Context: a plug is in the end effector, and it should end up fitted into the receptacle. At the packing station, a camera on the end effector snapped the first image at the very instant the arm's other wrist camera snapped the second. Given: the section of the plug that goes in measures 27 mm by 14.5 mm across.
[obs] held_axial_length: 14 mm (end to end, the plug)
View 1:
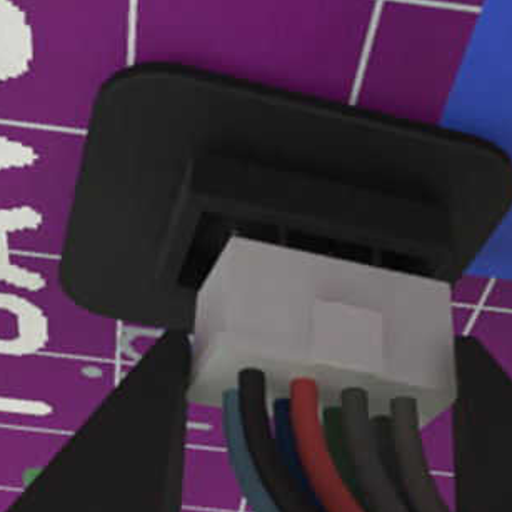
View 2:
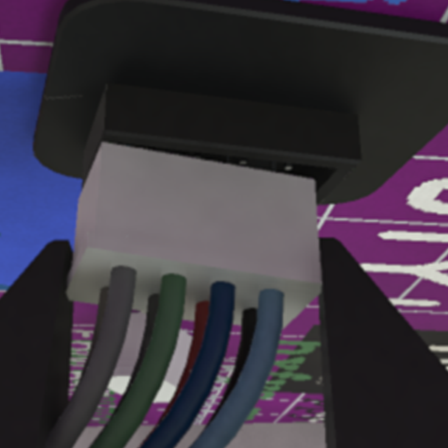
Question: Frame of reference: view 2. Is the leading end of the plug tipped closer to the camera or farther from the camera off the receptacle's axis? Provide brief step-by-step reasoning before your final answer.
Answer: If it were straight, the plug would be seen about 67° from end-on
It's seen about 60° from end-on
Its rear end leans 67 - 60 = 7° closer to the camera, so its leading end points farther from the camera
Answer: Farther
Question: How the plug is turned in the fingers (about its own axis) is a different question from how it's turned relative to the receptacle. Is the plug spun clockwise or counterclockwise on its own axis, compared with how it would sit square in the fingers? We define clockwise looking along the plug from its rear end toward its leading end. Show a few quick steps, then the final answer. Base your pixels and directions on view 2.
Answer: Across its leading end, its midline runs from (89, 170) to (292, 204)
Square in the fingers, that would run from (89, 189) to (300, 186)
So it's rolled about 21° clockwise
Answer: Clockwise
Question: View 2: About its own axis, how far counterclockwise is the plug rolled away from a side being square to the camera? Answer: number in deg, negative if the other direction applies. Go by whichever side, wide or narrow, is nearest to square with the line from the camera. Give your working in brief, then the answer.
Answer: Across its leading end, its midline runs from (89, 170) to (292, 204)
Square to the camera, that would run from (88, 185) to (299, 190)
So it's rolled about 16° clockwise
Answer: -16
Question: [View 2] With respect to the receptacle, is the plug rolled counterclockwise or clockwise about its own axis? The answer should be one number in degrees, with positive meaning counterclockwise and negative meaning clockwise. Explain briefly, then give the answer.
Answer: Across its leading end, its midline runs from (89, 170) to (292, 204)
Matched to the receptacle, that would run from (88, 172) to (294, 202)
So it's rolled about 3° clockwise
Answer: -3
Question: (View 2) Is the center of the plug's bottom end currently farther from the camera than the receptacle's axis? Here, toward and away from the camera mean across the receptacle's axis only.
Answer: No
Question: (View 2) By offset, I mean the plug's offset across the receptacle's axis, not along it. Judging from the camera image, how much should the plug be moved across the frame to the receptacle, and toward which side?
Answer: 2.7 mm toward the right
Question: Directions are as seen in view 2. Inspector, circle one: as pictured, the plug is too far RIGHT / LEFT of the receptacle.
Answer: Left
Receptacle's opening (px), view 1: (299, 272)
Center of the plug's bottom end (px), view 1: (320, 287)
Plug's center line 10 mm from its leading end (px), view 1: (319, 362)
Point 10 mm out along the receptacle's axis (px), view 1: (296, 342)
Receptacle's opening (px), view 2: (214, 180)
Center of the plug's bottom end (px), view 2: (193, 187)
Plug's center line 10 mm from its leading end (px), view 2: (191, 259)
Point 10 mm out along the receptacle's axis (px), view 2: (214, 254)
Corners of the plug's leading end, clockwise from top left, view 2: (102, 140), (314, 177), (272, 229), (78, 197)
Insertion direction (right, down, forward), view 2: [0.04, -0.89, 0.46]
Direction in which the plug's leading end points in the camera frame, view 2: [0.05, -0.82, 0.56]
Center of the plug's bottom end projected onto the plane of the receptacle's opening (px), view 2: (193, 177)
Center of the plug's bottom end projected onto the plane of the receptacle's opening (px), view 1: (321, 277)
